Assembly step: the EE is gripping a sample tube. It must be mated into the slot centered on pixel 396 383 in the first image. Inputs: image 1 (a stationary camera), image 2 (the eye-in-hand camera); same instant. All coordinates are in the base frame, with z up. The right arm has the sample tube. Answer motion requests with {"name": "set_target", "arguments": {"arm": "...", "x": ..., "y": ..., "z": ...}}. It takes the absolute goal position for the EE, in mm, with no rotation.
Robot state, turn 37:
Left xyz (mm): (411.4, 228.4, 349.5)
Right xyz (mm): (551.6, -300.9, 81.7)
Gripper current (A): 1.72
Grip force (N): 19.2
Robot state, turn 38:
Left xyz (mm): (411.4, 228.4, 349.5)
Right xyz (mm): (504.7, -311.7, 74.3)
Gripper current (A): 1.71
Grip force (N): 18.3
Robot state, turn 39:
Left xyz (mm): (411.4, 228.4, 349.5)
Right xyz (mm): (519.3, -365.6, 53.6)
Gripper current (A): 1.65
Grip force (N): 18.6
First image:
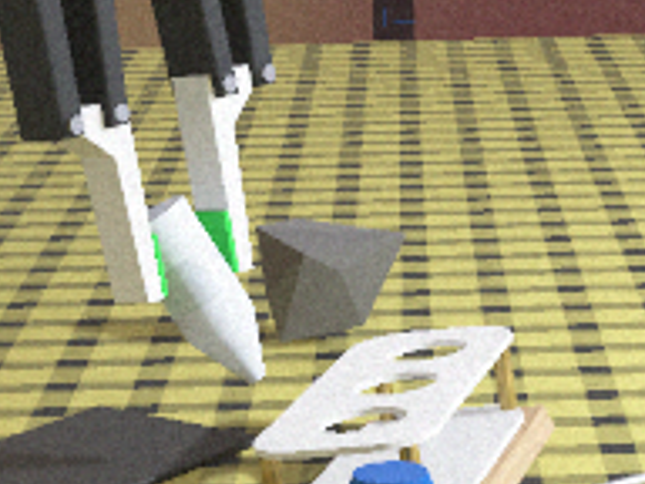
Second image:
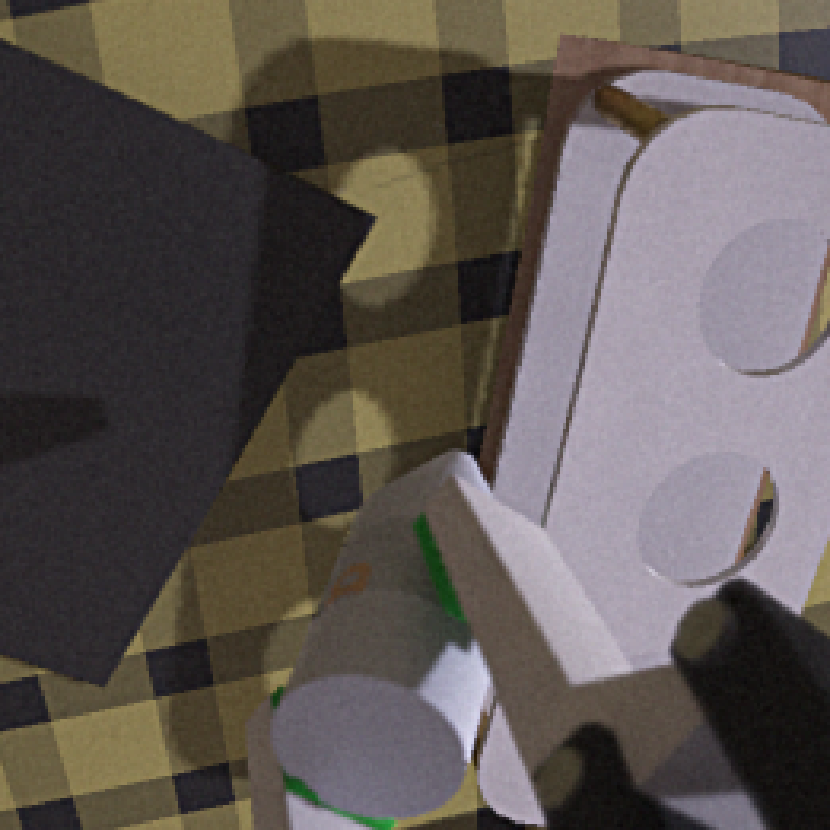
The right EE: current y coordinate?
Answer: -365.6 mm
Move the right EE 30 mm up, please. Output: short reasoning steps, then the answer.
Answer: Now at (519.3, -365.6, 53.6)
Move by (0.0, 0.0, 30.0)
x: 519.3 + 0.0 = 519.3
y: -365.6 + 0.0 = -365.6
z: 53.6 + 30.0 = 83.6
Answer: {"name": "set_target", "arguments": {"arm": "right", "x": 519.3, "y": -365.6, "z": 83.6}}
